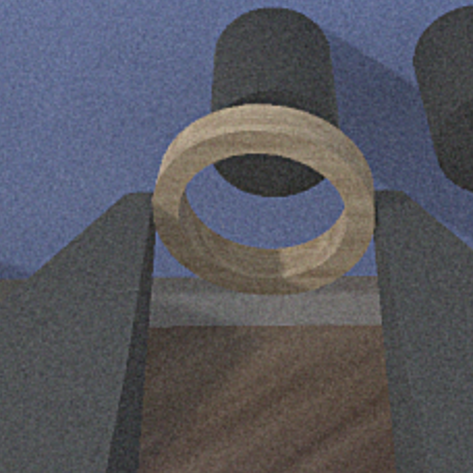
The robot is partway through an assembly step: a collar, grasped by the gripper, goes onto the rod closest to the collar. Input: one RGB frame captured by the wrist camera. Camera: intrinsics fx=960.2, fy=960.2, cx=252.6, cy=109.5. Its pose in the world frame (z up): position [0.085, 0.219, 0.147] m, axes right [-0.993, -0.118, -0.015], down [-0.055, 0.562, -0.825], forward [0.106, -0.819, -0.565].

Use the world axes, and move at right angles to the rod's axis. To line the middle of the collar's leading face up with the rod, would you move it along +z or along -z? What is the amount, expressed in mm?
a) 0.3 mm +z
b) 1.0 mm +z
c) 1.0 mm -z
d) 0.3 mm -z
b

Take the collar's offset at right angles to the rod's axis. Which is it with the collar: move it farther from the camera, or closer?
Move it closer to the camera, 1.0 mm.

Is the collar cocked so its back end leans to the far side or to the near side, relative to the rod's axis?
Far side

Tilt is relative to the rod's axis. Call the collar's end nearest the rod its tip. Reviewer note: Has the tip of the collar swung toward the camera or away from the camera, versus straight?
The tip has swung 2° toward the camera.

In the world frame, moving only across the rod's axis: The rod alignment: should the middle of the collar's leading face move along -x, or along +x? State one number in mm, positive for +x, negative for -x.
-1.3

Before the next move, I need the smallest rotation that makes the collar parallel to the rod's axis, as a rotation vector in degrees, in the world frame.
[2, 0, 5]

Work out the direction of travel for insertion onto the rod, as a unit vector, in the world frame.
[0.12, -0.99, 0.00]

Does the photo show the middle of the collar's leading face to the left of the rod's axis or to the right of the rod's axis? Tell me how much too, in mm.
1.3 mm left

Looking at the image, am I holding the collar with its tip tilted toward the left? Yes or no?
No
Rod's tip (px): (274, 145)
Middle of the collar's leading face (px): (265, 190)
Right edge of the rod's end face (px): (341, 144)
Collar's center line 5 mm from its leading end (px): (262, 216)
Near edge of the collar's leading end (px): (263, 103)
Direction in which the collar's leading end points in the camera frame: [0.09, -0.60, 0.80]
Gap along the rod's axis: 8.3 mm
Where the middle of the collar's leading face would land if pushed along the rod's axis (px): (265, 151)
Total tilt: 5°
